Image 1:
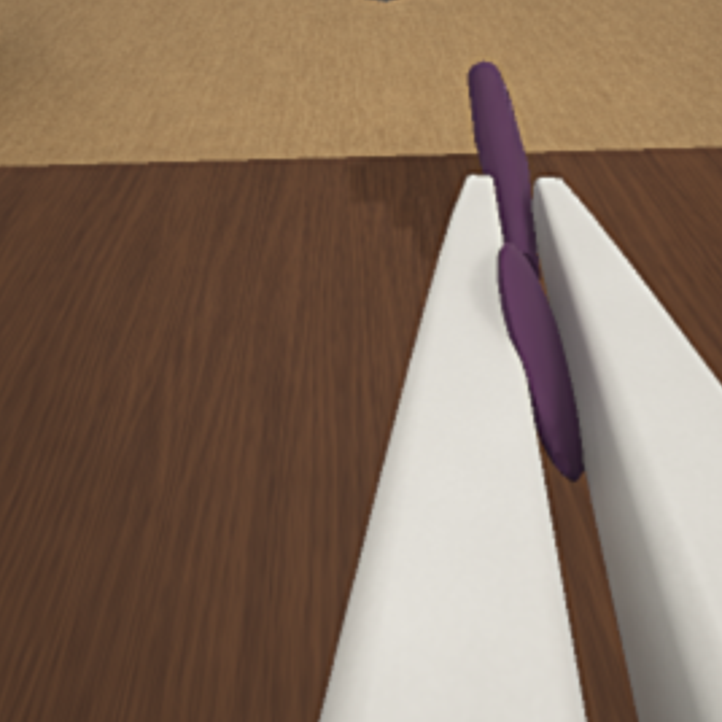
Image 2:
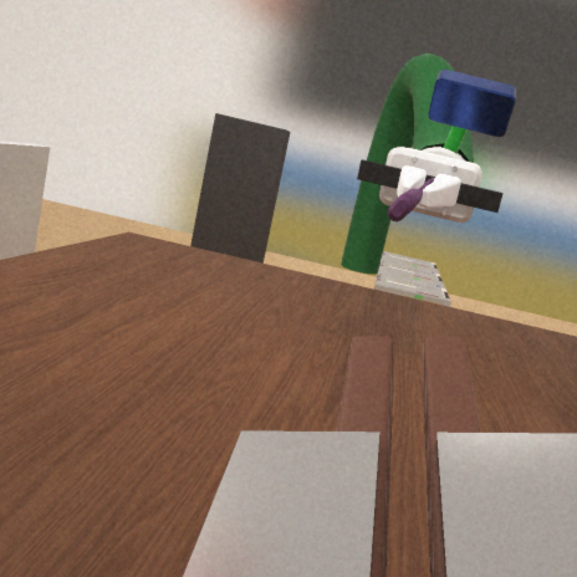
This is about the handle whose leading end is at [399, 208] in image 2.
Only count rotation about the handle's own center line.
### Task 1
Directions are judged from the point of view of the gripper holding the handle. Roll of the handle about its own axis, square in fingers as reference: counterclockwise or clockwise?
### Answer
Counterclockwise

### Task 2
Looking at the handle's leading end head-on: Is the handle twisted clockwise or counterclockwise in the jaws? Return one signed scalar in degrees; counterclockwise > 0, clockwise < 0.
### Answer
-27

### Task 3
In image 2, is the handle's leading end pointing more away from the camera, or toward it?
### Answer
Toward

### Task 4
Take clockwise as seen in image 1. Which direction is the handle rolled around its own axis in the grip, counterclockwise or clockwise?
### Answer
Counterclockwise
